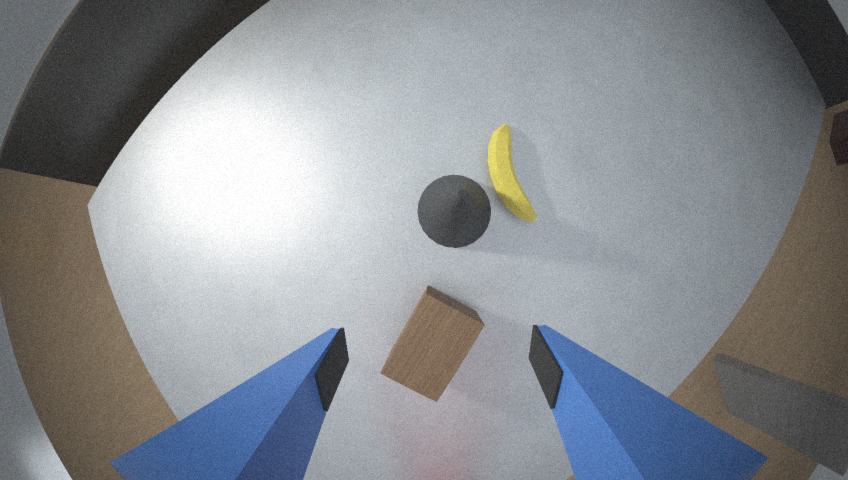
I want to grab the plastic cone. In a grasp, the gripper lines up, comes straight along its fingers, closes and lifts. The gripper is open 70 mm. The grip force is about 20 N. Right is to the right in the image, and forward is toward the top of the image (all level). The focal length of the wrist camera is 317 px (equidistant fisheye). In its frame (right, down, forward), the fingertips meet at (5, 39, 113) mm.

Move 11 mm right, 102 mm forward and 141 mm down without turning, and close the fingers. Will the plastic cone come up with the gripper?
No

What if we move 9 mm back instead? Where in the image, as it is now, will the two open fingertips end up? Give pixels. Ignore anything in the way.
(348, 366) and (529, 364)

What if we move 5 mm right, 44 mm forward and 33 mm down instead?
(375, 233) and (522, 230)

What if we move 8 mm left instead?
(327, 342) and (510, 342)

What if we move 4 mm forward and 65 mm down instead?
(377, 305) and (498, 303)
